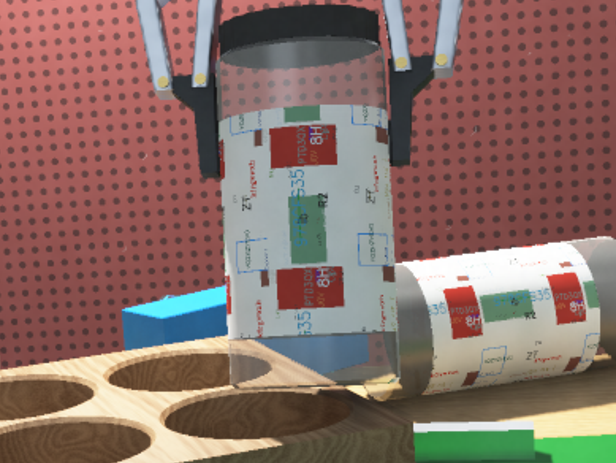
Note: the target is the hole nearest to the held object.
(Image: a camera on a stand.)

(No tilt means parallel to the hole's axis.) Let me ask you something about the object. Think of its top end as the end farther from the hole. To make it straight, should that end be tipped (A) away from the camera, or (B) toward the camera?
B
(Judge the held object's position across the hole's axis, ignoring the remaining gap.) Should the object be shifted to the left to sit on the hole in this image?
Yes
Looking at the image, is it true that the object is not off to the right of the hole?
No
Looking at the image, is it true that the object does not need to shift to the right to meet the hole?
Yes
